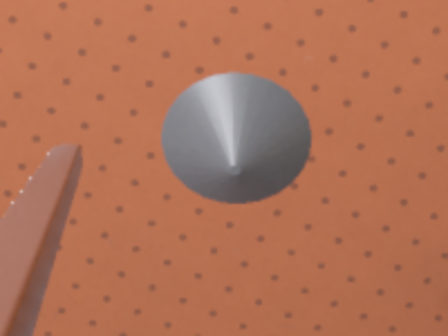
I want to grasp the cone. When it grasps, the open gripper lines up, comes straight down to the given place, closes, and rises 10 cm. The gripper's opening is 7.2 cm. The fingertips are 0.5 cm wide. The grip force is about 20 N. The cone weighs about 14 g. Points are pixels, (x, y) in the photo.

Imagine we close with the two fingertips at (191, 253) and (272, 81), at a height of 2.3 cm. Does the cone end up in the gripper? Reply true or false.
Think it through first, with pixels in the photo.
Way in: clear.
Between the pads: nothing. They close 0.4 cm short of it.
Answer: false
